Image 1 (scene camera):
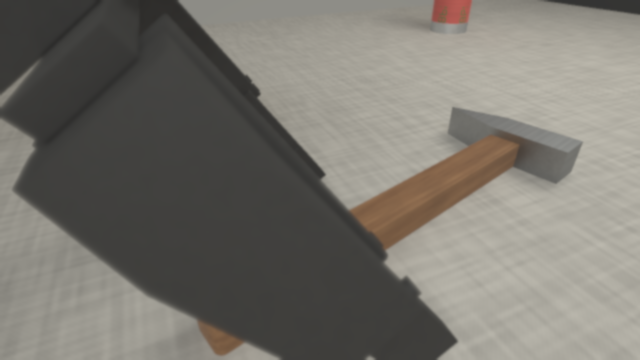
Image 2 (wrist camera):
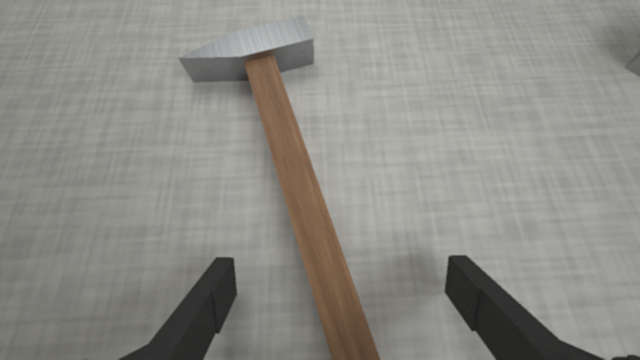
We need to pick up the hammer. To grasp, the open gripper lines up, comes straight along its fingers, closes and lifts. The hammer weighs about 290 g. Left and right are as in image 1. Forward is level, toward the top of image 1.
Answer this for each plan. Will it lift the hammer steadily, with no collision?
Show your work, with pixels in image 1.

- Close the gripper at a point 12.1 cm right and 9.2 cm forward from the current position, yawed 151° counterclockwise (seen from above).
Open fingertips: (558, 192) and (506, 116)
Their height above the table: 1.1 cm
Way in: clear.
The fingers overlap it by 2.0 cm from their tips.
Width at the pads: 4.6 cm
Once gripped, the pads press on it head-on.
Weight: about 290 g
Center of mass: (501, 151)
The pads can hold that.
Answer: Yes
